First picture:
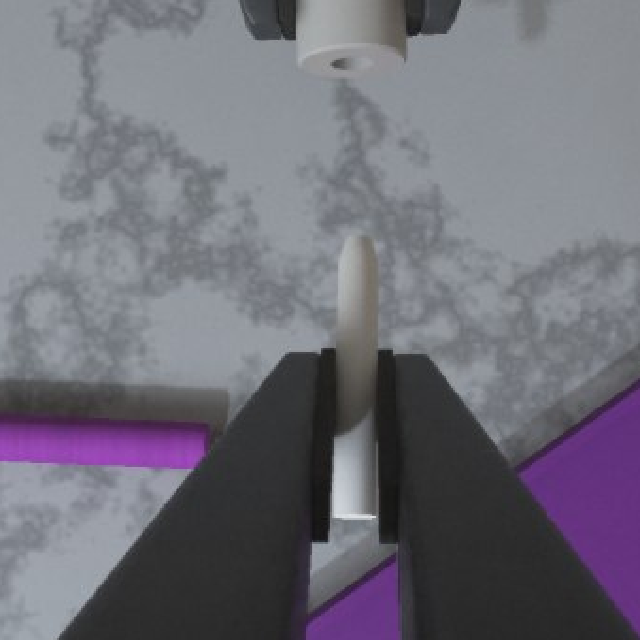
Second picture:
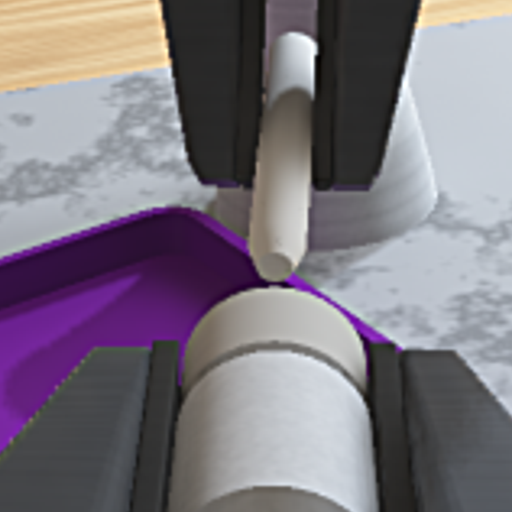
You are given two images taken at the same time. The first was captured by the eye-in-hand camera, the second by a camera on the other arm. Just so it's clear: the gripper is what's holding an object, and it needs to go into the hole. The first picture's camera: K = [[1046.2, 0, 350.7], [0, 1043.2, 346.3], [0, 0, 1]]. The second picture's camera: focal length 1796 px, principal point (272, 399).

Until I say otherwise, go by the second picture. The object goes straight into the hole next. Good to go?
Not yet. Tilt the object's tail end 3 degrees left and 14 degrees away from the camera, pivoting on its tip. Move the object 1.5 mm toward the camera. Then guide it straight in.
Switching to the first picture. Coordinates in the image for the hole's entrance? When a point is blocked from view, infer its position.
(352, 63)
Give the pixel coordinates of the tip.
(358, 239)
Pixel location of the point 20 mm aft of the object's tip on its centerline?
(356, 390)
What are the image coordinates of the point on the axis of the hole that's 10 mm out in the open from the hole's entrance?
(355, 141)
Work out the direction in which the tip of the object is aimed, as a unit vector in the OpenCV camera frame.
[0.02, -0.97, 0.26]
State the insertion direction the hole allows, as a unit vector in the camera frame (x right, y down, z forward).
[-0.03, -1.00, 0.02]
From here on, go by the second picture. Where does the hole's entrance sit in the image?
(274, 368)
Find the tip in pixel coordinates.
(275, 267)
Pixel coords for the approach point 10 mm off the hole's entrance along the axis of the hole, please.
(274, 312)
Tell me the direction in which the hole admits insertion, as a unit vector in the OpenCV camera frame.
[0.00, 0.47, -0.88]
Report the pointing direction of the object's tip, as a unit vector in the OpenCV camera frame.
[-0.06, 0.67, -0.74]
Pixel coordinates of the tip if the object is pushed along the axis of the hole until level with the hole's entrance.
(274, 385)
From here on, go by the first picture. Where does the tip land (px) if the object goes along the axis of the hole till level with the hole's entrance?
(352, 67)
